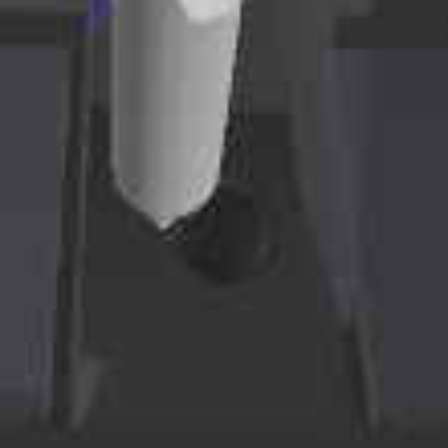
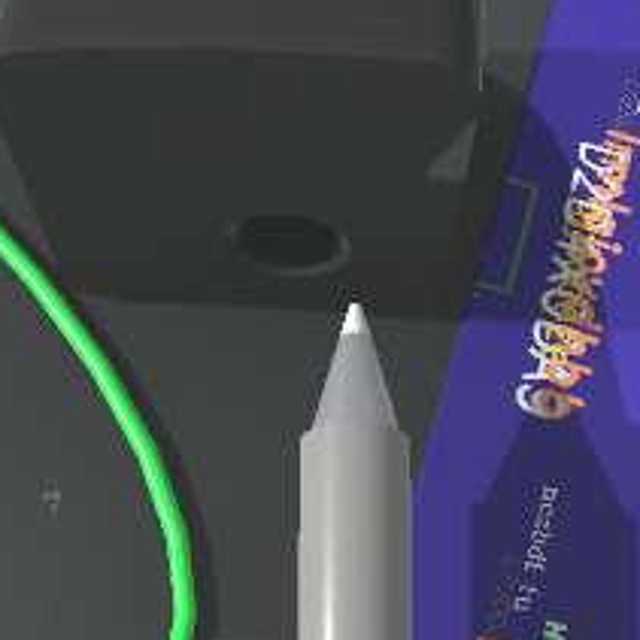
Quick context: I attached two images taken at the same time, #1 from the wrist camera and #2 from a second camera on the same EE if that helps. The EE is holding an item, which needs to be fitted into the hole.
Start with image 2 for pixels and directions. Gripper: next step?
Swing the item's tail end 4° to the left, pivoting on its leading end. Shift the item 9.8 mm to the left and 3.5 mm away from the viewer. Then slide it straight in.
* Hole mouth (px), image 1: (222, 230)
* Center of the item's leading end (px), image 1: (162, 223)
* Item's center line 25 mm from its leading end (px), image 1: (166, 152)
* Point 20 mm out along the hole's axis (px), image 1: (242, 180)
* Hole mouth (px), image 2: (287, 247)
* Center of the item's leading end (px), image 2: (355, 306)
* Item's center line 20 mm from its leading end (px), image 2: (355, 444)
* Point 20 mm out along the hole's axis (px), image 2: (272, 374)
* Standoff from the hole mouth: 10.3 mm
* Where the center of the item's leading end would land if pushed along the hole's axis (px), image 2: (361, 241)
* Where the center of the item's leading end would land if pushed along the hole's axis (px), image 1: (155, 247)
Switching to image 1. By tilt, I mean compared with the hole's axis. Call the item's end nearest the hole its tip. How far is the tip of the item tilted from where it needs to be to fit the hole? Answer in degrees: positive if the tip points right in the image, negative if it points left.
+4°
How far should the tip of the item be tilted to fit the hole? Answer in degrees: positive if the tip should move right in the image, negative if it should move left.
-4°
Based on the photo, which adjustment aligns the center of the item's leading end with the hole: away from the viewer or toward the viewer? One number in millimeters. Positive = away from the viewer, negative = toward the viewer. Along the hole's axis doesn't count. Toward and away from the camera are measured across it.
5.9
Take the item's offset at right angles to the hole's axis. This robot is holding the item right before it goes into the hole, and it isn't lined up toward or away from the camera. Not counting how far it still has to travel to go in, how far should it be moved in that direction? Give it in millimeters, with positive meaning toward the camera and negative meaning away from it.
-5.9 mm
